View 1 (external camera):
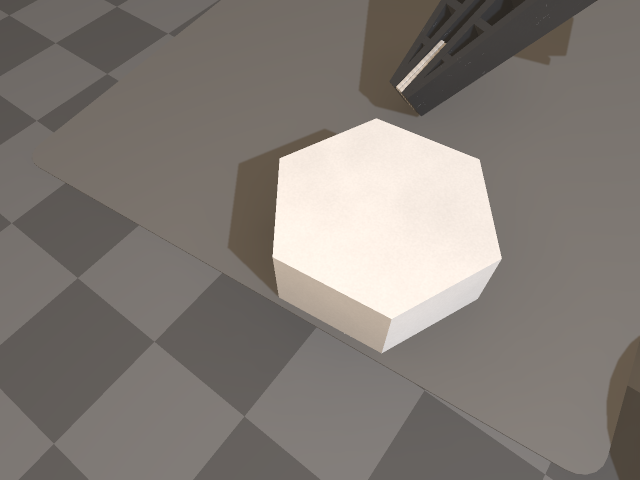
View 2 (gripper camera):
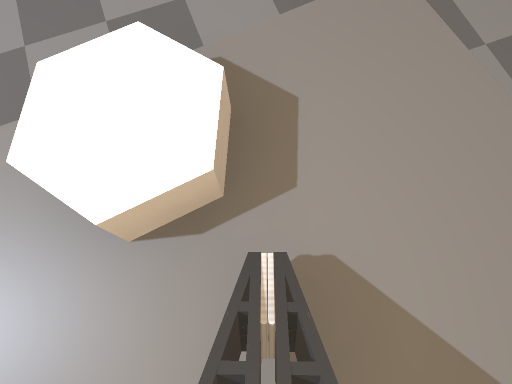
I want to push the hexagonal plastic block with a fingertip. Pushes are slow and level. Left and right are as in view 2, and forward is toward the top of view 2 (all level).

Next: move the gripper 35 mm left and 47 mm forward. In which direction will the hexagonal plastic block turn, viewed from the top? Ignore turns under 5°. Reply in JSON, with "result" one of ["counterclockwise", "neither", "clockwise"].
{"result": "counterclockwise"}

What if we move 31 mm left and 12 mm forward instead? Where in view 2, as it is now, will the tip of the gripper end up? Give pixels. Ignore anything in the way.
(177, 234)

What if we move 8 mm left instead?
(243, 271)
